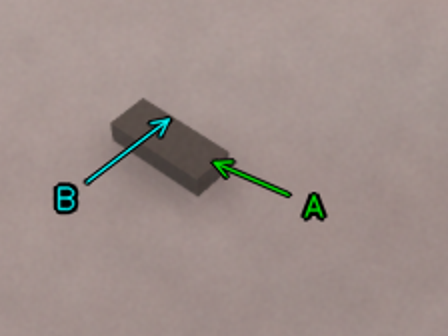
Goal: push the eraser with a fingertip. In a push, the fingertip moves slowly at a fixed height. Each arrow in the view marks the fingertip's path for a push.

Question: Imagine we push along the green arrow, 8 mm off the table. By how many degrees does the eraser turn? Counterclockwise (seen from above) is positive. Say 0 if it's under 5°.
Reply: 0
